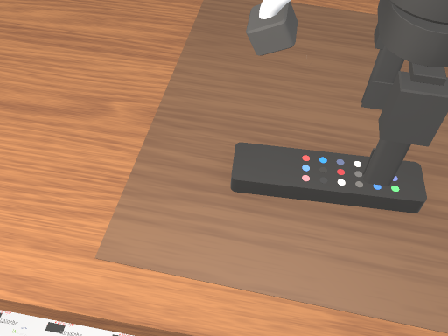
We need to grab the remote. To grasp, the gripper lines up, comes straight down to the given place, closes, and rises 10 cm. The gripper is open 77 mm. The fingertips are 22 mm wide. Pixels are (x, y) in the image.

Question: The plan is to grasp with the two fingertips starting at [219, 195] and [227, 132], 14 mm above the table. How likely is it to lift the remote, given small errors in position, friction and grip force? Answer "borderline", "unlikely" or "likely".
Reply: unlikely
